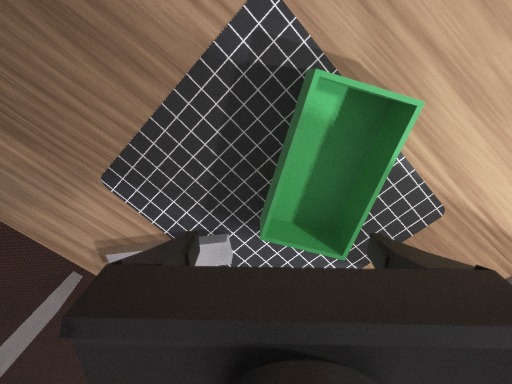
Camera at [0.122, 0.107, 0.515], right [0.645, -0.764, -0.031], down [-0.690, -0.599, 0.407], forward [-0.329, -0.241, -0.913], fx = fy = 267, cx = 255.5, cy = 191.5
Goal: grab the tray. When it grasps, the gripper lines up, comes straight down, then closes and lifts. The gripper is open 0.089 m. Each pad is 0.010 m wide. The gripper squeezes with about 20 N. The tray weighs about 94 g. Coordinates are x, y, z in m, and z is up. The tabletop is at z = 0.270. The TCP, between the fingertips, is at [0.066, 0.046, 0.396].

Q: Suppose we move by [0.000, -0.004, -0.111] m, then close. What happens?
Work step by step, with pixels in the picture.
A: Open fingertips: [229, 174] and [327, 174]
Their height above the table: 0.016 m
Way in: clear.
The fingers overlap it by 0.026 m from their tips.
Width at the pads: 0.007 m
Once gripped, the pads press on it head-on.
Weight: about 94 g
Center of mass: [325, 168], 0.043 m horizontally from the middle of where it's gripped
The pads can hold that.
Answer: It's held firmly, and lifts cleanly.

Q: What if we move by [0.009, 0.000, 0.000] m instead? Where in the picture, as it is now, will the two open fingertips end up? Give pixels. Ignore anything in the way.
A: [209, 230] and [382, 231]

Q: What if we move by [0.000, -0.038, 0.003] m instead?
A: [253, 282] and [415, 284]
